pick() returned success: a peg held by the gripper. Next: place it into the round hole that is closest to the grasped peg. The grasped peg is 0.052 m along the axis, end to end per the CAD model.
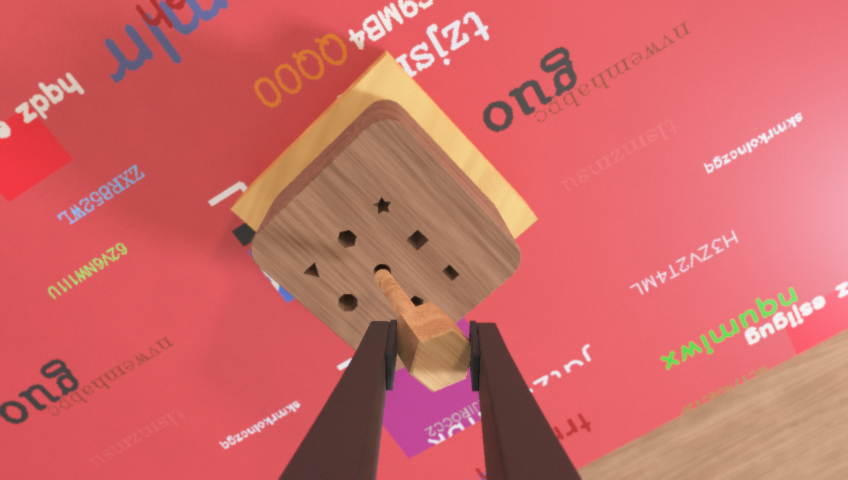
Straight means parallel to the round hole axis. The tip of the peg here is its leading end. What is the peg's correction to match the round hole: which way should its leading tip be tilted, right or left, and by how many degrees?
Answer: Right, 15 degrees
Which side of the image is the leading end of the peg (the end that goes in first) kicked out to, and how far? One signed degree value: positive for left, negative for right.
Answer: 15°
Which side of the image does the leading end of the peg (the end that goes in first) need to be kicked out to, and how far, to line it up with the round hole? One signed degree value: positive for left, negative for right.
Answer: -15°
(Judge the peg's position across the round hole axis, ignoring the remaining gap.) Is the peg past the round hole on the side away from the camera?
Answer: No
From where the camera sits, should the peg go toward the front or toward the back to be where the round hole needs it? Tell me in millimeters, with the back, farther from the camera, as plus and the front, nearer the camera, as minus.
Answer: +2 mm
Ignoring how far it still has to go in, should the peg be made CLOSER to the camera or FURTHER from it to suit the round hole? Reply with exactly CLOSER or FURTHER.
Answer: FURTHER
